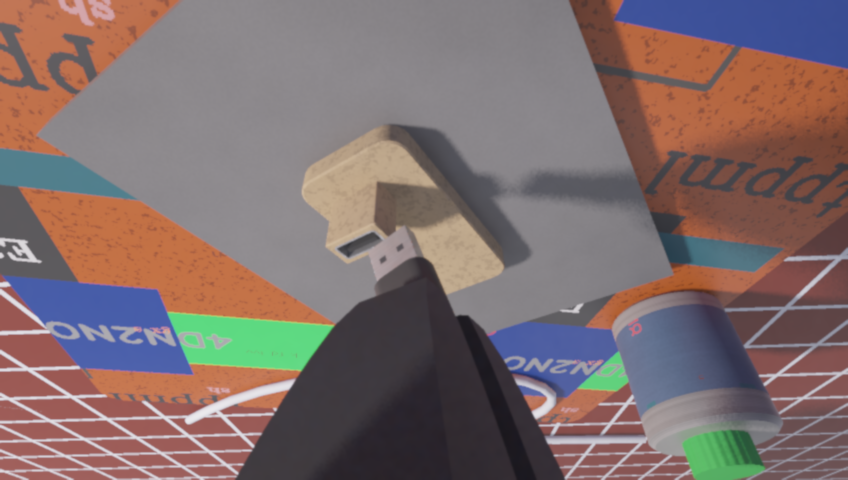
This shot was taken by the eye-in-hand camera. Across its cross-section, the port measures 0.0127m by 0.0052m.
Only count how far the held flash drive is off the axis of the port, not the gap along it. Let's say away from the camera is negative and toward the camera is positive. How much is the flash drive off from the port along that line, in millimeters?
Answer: +6 mm

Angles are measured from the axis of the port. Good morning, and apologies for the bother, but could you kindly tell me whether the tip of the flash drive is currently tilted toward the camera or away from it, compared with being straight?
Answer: Away

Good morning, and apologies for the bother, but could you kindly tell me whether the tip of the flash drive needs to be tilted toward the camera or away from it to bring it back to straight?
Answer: Toward

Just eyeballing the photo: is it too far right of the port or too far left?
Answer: It's too far right.

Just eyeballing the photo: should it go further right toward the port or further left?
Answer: It should go further left.

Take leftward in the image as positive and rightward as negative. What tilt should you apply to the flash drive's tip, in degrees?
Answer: -16°
